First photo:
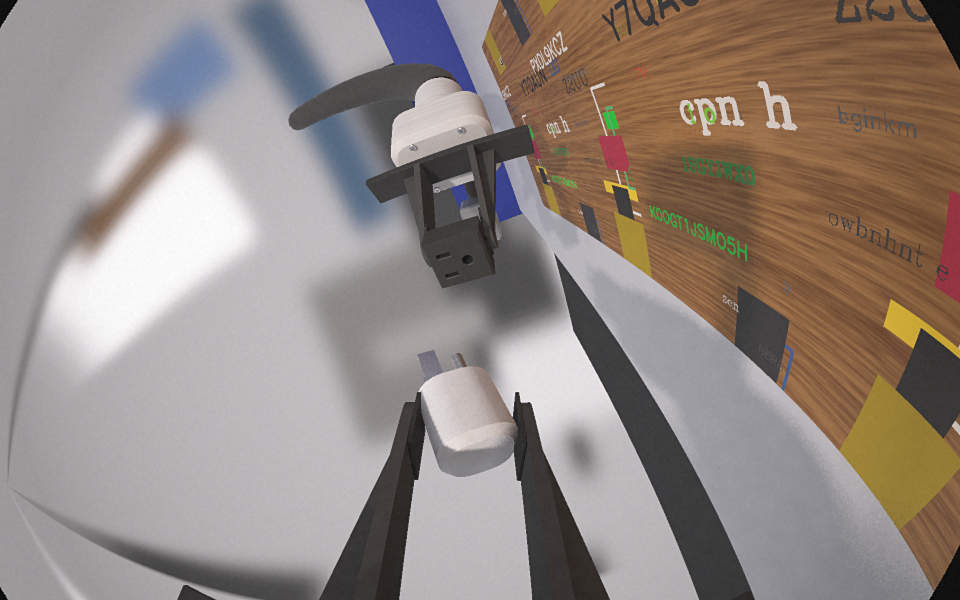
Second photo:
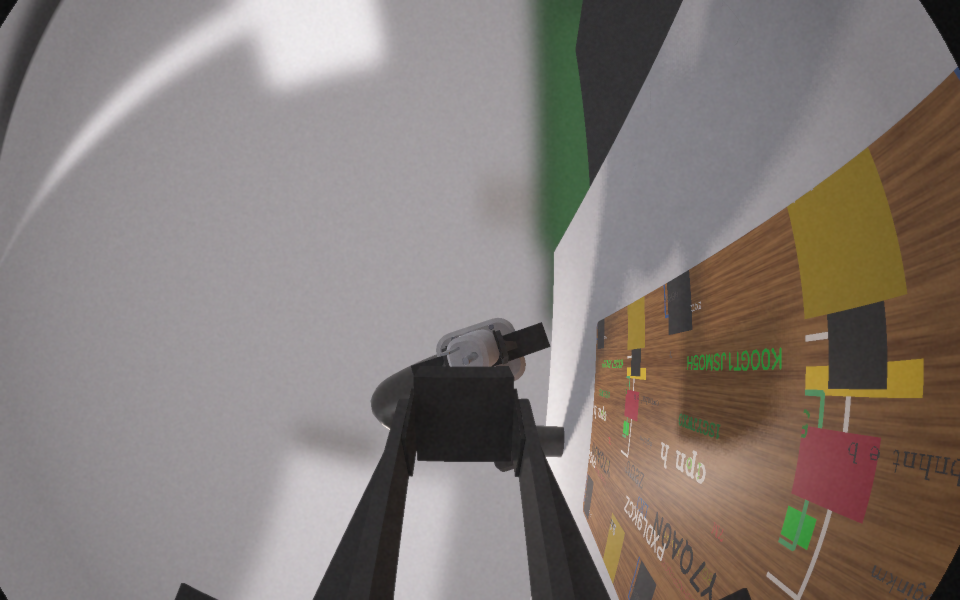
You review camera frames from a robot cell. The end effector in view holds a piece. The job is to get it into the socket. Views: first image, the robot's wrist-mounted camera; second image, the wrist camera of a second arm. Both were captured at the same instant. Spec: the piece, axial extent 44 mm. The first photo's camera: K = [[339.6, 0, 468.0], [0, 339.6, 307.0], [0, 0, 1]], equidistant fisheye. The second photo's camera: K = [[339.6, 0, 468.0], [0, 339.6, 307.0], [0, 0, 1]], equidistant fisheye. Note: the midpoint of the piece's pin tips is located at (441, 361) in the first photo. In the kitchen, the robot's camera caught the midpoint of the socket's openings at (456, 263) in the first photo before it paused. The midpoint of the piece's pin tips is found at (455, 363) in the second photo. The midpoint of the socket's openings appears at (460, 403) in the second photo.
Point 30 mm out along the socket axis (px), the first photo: (454, 299)
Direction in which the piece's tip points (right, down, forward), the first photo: [-0.33, -0.54, 0.77]
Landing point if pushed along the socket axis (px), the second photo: (449, 402)
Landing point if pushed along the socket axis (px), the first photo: (449, 265)
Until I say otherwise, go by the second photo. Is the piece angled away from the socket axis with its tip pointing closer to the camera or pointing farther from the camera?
Farther
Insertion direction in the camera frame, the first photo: [0.01, -0.65, 0.76]
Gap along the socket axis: 64.8 mm
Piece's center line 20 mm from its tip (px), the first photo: (457, 399)
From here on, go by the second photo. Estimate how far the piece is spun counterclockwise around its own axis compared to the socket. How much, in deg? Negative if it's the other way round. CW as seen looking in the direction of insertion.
-16
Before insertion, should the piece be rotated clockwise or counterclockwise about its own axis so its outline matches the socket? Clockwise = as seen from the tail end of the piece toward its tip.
Counterclockwise
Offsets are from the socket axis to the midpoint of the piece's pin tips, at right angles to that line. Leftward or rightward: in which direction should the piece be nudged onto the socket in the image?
Rightward
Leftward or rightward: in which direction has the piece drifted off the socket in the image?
Leftward
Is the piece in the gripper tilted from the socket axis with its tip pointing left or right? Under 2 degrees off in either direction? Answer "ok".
Left
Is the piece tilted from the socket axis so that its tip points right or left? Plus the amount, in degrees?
20 degrees left
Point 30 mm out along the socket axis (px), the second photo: (461, 380)
